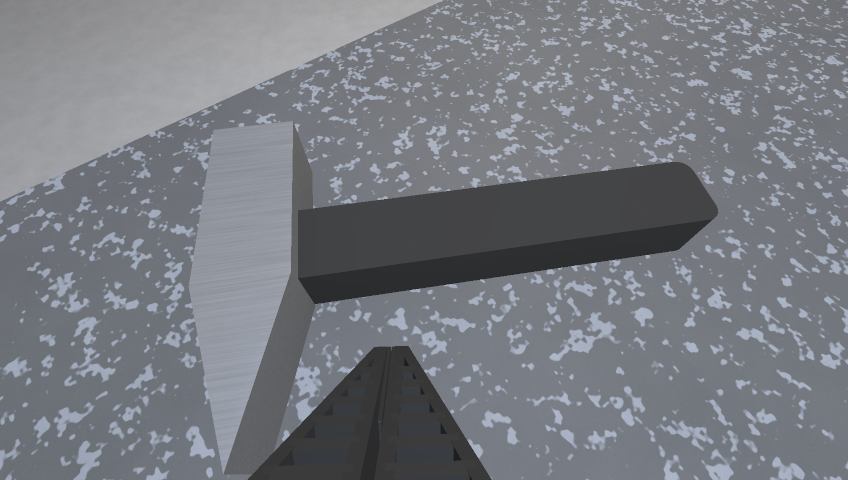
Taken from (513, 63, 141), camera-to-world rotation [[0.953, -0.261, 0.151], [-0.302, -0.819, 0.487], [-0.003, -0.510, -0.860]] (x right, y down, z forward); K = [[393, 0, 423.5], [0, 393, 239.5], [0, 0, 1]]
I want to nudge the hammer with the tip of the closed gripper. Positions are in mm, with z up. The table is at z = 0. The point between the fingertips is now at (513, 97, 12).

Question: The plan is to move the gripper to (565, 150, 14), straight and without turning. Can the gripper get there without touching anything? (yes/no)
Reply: no

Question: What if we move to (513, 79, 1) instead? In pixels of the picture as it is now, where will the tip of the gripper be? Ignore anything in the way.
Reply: (409, 419)

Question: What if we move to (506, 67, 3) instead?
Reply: (397, 467)
